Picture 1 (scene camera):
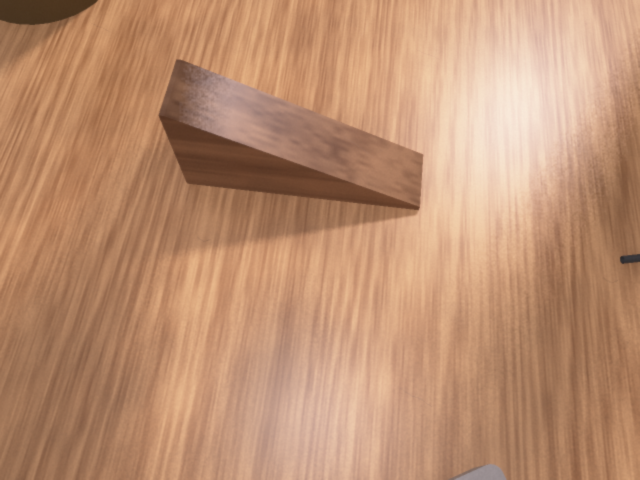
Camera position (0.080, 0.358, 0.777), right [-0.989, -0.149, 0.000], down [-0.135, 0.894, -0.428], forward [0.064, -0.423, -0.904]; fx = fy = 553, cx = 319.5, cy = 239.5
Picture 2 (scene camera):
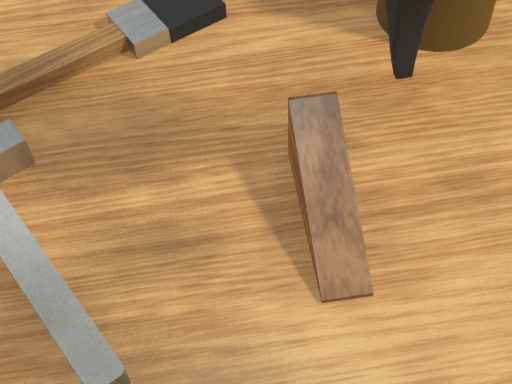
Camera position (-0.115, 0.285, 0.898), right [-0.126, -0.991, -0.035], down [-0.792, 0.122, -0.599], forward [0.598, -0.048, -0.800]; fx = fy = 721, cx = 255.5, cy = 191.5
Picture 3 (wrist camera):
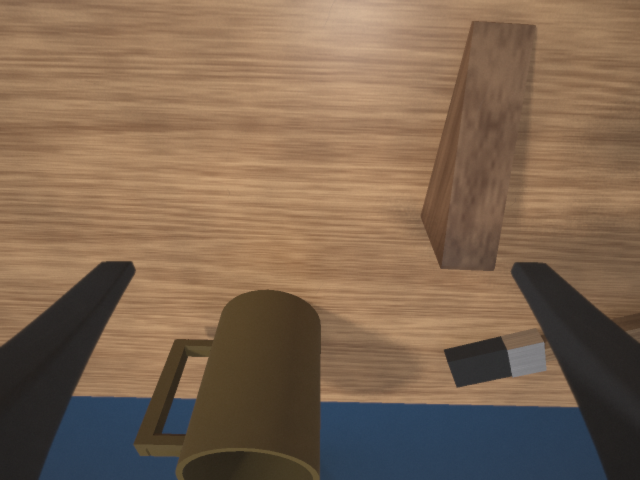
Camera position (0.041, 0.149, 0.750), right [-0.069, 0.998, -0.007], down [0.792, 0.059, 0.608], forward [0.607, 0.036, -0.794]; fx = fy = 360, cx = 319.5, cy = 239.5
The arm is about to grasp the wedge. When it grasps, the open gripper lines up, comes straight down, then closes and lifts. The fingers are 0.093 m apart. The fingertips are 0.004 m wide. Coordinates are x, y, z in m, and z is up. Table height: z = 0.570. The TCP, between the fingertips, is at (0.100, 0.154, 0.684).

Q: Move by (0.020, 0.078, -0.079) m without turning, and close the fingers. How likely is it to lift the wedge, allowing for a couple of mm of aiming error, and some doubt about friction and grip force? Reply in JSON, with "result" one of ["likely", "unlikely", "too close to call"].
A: {"result": "unlikely"}
